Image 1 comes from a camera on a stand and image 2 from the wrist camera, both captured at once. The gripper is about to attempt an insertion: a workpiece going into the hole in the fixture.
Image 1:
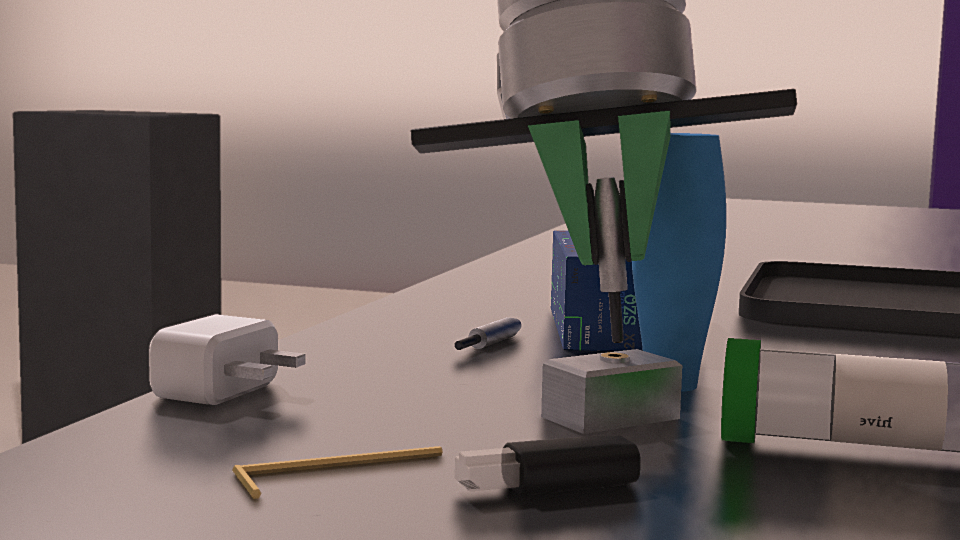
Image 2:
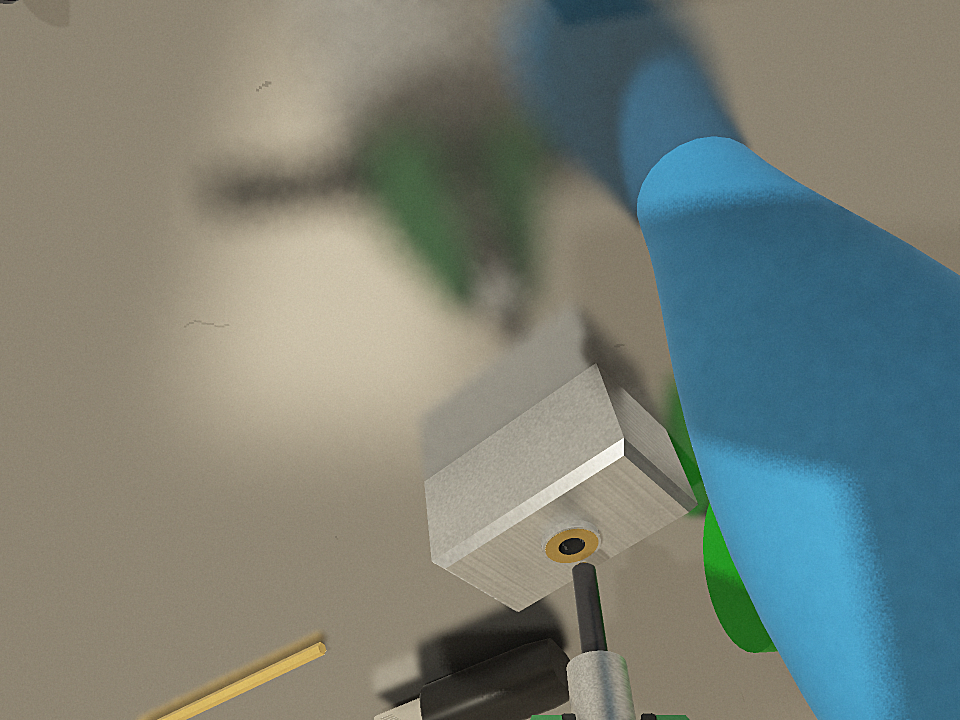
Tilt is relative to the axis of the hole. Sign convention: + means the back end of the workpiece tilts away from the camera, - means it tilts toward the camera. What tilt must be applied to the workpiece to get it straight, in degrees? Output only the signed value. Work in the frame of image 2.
+2.1
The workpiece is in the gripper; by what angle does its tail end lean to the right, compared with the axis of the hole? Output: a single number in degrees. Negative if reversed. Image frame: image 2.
-6.2
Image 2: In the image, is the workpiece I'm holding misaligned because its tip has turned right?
Yes
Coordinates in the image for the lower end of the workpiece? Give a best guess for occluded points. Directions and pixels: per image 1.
[618, 342]
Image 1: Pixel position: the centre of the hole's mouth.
[614, 355]
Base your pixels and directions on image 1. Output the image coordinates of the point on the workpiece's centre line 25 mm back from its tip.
[612, 269]
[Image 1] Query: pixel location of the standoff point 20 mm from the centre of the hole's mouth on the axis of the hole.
[617, 297]
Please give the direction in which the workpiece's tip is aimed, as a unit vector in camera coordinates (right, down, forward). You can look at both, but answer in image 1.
[0.09, 0.99, 0.12]
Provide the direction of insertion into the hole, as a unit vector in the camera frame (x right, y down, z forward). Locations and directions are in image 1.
[-0.02, 0.99, 0.14]
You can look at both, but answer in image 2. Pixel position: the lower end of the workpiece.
[583, 567]
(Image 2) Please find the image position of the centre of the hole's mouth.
[571, 546]
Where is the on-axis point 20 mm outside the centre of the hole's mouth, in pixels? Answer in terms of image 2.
[599, 652]
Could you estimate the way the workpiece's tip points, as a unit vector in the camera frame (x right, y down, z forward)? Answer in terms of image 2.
[-0.02, -0.63, 0.78]
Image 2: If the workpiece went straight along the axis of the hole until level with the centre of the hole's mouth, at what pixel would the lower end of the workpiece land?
[577, 545]
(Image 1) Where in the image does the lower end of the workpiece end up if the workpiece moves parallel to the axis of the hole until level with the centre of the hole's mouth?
[617, 355]
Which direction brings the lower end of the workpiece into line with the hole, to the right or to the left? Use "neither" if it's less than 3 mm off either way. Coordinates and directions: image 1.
neither
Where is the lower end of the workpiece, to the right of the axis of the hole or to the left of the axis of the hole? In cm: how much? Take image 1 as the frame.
right, 0.10 cm
